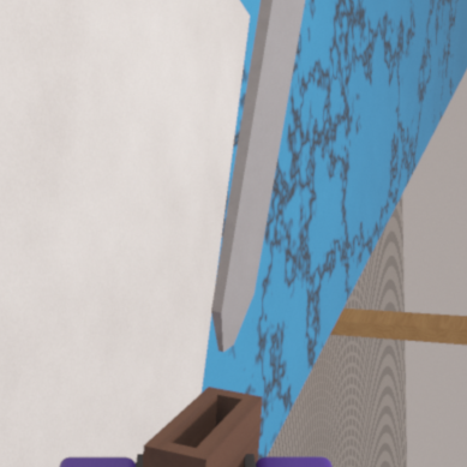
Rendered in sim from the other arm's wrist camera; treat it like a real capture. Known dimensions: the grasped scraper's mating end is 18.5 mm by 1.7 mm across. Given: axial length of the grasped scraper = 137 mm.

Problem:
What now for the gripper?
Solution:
Tilt the grasped scraper's back end 6 degrees left and 3 degrees to the near side, pivoting on its tip. Twist it 2 degrees clockwise, as seen from its back end. Move the grasped scraper 2.5 mm left and 5.1 mm to the near side. Then push it straight in.

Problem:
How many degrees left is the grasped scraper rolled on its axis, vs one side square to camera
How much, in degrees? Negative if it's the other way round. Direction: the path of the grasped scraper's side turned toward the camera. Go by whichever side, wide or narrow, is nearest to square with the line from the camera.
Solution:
15

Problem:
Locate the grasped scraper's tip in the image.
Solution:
[226, 347]

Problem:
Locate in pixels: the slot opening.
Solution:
[207, 419]

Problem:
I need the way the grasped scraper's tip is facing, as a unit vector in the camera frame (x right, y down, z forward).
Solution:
[-0.15, 0.95, 0.28]

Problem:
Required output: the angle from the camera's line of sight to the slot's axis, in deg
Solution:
66 degrees

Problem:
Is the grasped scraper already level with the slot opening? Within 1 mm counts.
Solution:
no

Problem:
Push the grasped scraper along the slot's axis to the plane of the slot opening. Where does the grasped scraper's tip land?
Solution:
[223, 407]
